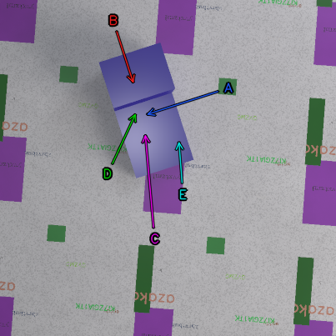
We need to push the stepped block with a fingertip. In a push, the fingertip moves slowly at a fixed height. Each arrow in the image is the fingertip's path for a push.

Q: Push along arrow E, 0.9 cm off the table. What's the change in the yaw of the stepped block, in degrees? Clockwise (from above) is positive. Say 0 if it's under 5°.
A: -9
